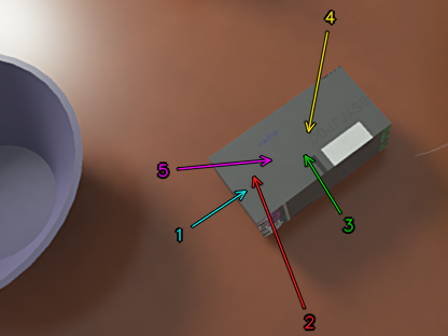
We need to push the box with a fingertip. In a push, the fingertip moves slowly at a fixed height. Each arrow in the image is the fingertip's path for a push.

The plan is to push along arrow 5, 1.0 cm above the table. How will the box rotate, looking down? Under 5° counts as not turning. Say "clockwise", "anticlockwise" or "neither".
anticlockwise
